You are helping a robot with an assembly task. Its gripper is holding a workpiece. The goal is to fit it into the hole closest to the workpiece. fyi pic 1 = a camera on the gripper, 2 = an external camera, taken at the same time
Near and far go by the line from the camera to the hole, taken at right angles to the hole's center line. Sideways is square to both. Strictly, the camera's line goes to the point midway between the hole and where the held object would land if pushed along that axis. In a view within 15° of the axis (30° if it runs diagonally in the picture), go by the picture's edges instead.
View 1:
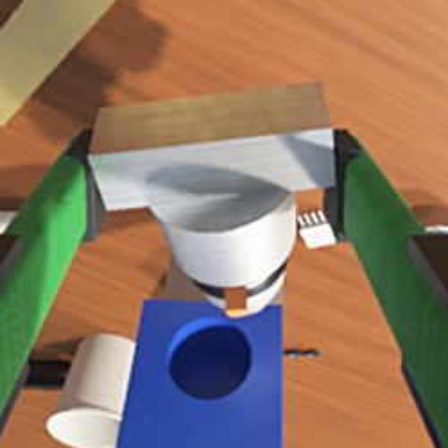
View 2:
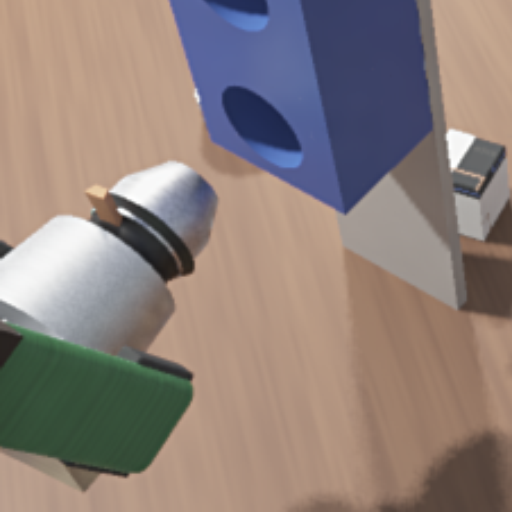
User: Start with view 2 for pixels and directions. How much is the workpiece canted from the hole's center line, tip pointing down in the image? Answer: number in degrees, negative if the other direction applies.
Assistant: -6
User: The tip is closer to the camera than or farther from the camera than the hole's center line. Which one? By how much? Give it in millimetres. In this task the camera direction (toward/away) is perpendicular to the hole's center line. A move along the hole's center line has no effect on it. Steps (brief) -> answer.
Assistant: View 2: tip at (191, 185), hole at (261, 127)
View 1: tip at (244, 291), hole at (209, 356)
Let g be the gap along the axis, d the offset away from view 2's camera, and s the offset downward in view 2
s ≈ -0.4 mm
In view 2 it looks 21.5 mm out along the axis: 0.91 g + 0.41 d = 21.5
In view 1 it looks 13.2 mm across the axis (right is positive): 0.77 d - 0.63 s = 13.2
Solving: g = 16.1 mm, d = 16.8 mm
=> farther, 16.8 mm
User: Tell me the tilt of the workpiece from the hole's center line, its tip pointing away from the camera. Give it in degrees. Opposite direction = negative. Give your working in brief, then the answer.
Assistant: Tip at (191, 185)
30 mm back along its center line: (103, 277)
If it were straight, that would be at (92, 269)
The difference has a component of 1.2 px closer to the camera
At about 1.3 px/mm, that's 1.2 / 1.3 = 0.9 mm
Its tail end leans asin(0.9 / 30) = 2° that way, so its tip points farther from the camera
=> 2
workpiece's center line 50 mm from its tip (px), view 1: (220, 175)
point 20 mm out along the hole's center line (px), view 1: (205, 321)
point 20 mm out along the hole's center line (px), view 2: (200, 179)
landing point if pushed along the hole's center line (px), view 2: (239, 144)
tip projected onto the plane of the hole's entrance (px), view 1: (246, 320)
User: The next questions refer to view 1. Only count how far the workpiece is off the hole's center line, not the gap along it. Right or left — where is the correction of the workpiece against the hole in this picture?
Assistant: Left
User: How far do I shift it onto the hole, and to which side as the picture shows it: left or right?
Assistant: 12.6 mm to the left
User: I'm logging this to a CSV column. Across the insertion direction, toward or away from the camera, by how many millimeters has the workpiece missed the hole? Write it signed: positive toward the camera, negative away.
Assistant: -11.1
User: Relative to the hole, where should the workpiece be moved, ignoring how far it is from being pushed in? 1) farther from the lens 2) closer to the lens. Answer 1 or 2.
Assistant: 2
